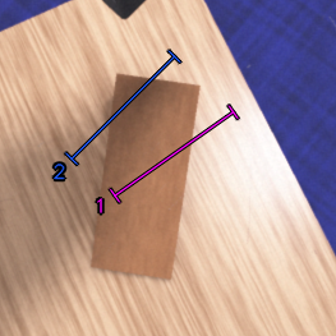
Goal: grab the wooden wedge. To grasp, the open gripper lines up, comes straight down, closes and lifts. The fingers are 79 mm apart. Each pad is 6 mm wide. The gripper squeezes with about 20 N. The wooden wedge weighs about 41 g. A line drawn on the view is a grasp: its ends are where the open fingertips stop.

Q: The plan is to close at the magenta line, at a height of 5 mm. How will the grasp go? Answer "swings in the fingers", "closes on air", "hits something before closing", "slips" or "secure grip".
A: hits something before closing
